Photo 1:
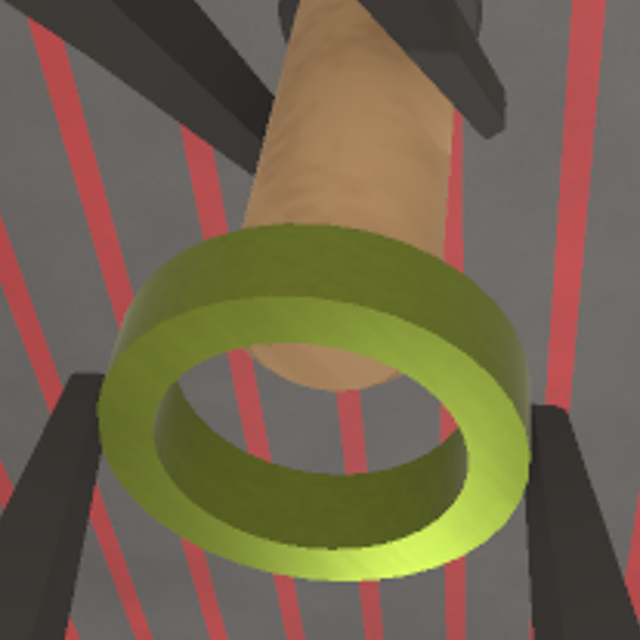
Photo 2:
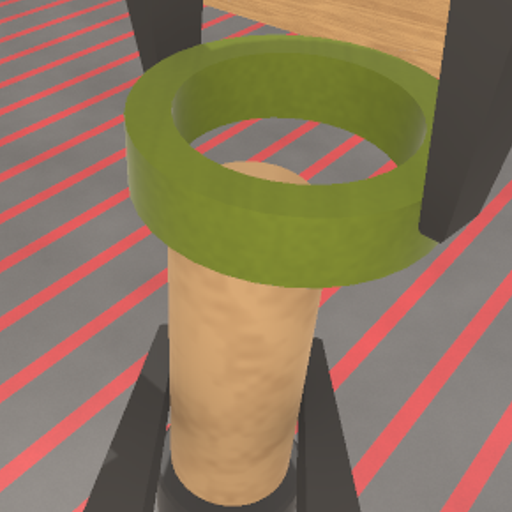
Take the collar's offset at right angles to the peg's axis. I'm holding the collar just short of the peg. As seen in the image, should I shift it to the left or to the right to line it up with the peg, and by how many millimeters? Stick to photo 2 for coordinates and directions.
To the left, 4 mm
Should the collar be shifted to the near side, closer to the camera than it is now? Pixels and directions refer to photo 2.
Yes
